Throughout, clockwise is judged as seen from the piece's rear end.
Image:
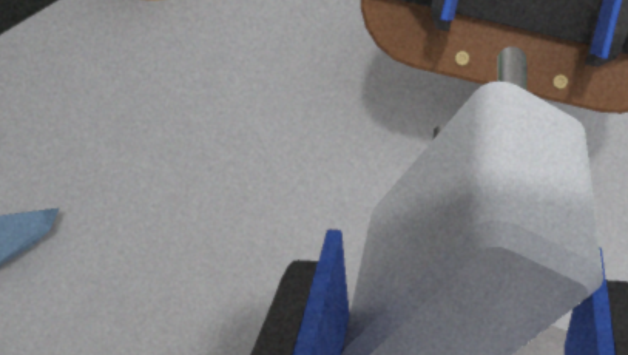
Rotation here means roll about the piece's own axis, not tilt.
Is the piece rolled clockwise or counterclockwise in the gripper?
Clockwise

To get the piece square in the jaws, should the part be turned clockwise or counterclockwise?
Counterclockwise
